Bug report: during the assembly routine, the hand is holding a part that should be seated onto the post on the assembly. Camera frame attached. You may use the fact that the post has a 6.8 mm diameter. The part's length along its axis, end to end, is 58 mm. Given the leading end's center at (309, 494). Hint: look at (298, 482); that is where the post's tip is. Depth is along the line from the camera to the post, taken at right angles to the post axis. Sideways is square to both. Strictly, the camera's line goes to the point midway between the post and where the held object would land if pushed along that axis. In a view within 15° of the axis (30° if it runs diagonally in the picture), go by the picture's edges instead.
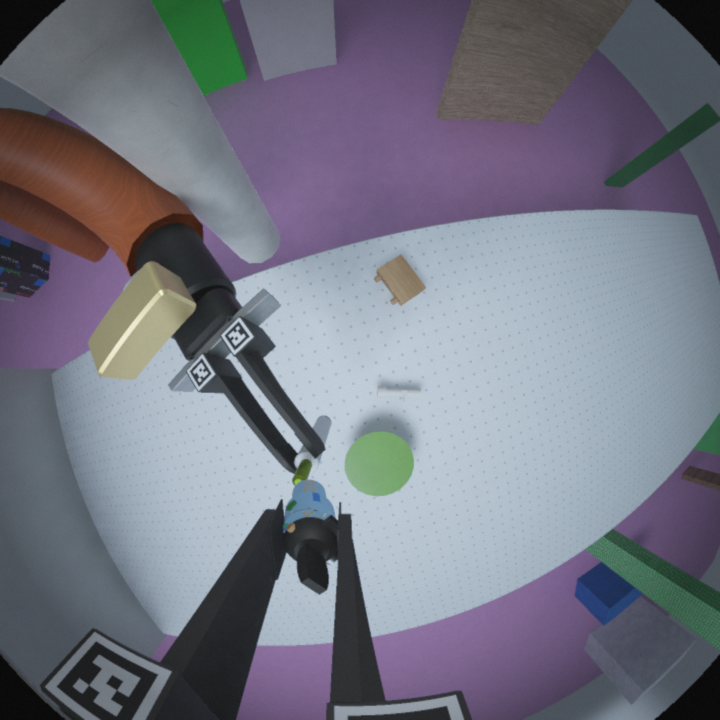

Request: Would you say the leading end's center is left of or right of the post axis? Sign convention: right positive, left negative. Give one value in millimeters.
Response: 6.2
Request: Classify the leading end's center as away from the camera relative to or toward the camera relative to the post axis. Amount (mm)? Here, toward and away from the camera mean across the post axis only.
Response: away, 0.1 mm
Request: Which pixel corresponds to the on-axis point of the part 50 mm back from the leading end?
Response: (312, 567)
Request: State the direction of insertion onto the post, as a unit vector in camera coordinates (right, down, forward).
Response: [-0.03, 0.00, 1.00]
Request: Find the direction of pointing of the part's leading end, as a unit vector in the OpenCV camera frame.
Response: [-0.18, 0.00, 0.98]
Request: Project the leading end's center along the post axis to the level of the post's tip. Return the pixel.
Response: (311, 487)
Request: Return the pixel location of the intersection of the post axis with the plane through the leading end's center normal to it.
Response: (295, 488)
